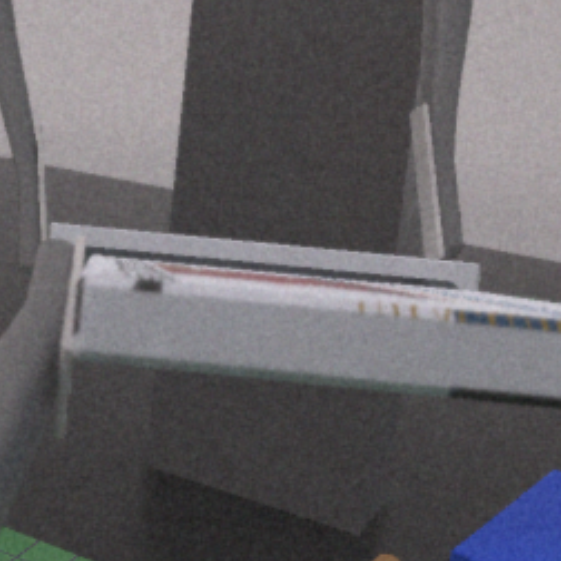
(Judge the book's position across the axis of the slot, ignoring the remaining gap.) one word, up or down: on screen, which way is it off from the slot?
down
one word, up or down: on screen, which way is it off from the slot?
down
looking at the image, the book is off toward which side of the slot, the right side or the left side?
the right side
